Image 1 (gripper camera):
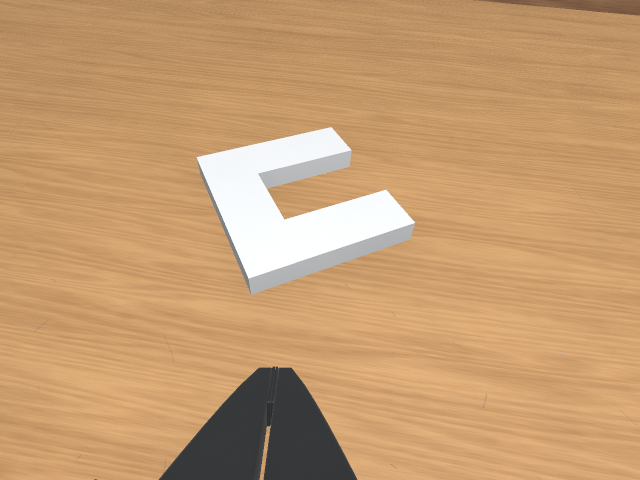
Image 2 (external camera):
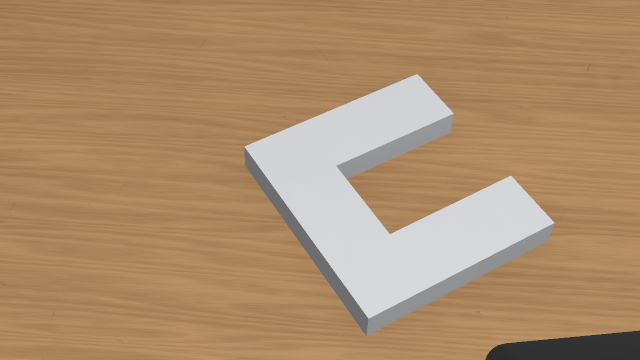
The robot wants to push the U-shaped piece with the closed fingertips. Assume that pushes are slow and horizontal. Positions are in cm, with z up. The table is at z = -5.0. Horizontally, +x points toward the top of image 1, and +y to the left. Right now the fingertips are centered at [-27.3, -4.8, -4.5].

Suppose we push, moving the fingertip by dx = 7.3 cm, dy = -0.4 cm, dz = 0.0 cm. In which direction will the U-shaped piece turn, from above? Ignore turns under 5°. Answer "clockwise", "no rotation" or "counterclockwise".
no rotation

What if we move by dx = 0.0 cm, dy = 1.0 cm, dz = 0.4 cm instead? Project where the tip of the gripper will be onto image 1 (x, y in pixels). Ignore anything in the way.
[248, 372]
